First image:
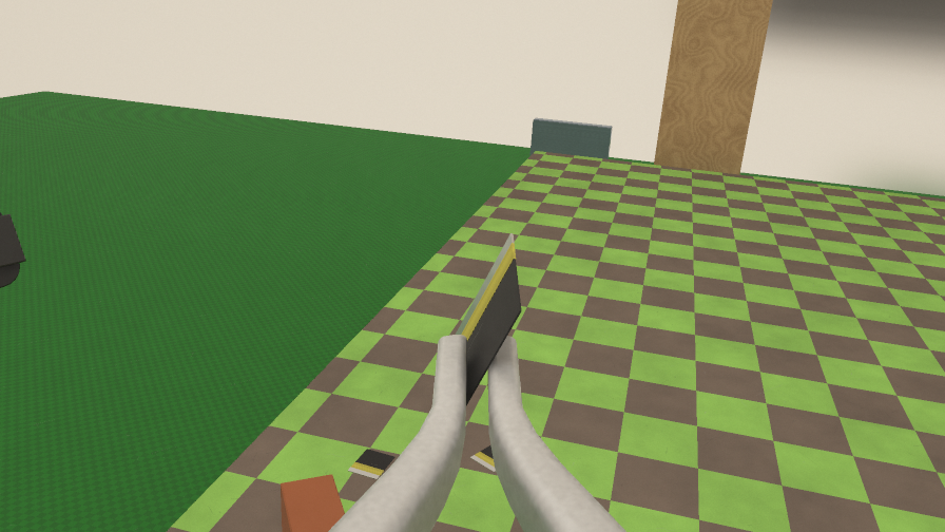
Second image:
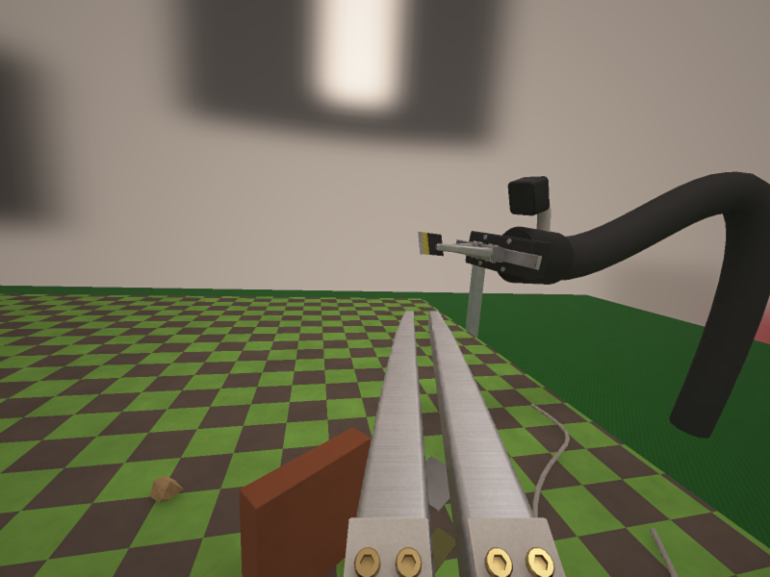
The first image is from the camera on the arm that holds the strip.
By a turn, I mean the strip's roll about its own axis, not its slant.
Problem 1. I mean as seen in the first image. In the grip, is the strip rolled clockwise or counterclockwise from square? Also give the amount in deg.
26 deg clockwise
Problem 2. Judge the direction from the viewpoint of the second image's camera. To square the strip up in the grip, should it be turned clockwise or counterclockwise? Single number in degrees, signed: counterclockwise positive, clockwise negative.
-26
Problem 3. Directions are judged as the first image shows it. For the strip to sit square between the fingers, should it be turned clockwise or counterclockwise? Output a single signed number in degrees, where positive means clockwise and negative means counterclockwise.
-26
